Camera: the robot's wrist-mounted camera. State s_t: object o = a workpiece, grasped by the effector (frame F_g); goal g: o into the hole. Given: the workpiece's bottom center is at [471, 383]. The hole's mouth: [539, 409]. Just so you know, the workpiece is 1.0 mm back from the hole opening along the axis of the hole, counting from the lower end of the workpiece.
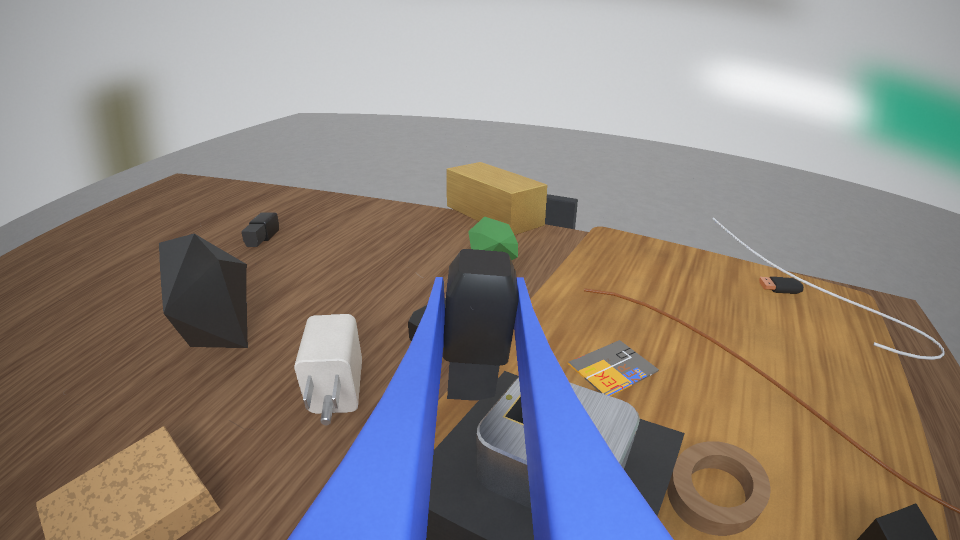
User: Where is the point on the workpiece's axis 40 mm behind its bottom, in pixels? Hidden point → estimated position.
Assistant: [483, 275]

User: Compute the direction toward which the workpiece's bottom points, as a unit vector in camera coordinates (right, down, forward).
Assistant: [-0.10, 0.85, 0.51]

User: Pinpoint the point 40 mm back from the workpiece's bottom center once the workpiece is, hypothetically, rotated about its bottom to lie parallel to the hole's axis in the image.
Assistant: [470, 271]

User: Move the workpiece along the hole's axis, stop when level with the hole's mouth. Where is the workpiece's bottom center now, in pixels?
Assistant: [471, 385]

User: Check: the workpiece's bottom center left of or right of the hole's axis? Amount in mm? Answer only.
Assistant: Left, 21.2 mm

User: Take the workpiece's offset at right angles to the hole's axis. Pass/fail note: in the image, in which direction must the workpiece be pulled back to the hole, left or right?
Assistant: Right

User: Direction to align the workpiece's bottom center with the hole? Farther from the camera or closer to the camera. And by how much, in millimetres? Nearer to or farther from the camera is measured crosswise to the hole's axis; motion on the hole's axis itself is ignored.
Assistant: Closer, 9.1 mm

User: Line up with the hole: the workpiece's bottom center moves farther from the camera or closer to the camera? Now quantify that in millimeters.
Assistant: Closer, 9.1 mm

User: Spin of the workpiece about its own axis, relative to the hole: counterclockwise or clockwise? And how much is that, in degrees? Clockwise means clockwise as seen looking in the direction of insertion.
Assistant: Counterclockwise, 31 deg

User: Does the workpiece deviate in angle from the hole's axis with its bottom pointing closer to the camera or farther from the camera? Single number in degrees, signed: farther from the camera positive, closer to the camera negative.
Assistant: 3

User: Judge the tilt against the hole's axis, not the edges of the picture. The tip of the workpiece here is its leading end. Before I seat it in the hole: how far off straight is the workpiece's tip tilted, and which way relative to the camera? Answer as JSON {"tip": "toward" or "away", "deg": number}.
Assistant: {"tip": "away", "deg": 3}

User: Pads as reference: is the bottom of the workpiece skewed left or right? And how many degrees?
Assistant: Left, 5 deg

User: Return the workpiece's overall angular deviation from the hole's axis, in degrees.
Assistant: 6 deg
